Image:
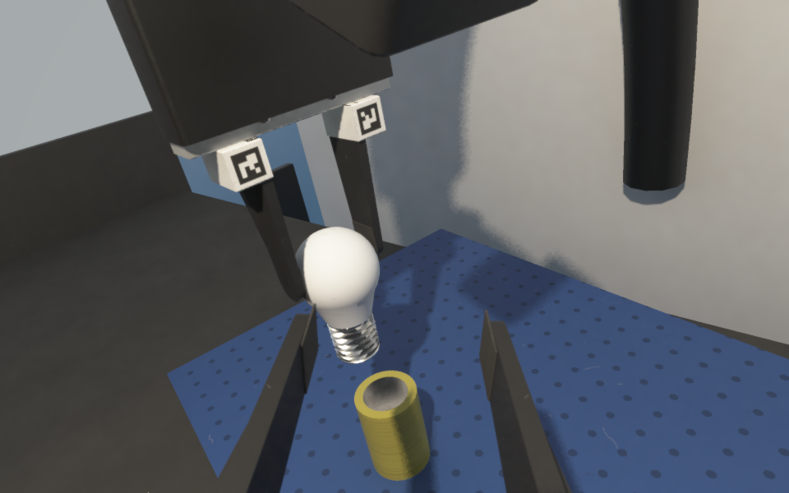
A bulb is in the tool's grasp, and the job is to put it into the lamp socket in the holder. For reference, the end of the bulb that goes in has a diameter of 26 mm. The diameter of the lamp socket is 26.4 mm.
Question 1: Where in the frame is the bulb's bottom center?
(358, 349)
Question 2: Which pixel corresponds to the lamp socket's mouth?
(385, 393)
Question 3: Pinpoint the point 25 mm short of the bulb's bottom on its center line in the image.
(349, 314)
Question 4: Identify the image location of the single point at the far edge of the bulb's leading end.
(355, 337)
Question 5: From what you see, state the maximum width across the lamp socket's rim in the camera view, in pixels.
46
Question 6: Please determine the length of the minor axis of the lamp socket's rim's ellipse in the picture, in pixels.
33
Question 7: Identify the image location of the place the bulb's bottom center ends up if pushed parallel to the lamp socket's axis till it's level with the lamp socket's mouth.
(367, 382)
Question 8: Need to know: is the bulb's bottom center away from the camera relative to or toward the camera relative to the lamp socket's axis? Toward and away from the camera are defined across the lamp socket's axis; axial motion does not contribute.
away
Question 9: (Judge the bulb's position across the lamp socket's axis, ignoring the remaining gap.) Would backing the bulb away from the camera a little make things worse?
Yes
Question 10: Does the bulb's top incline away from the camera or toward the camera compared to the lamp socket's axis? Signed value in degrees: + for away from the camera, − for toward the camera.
-1
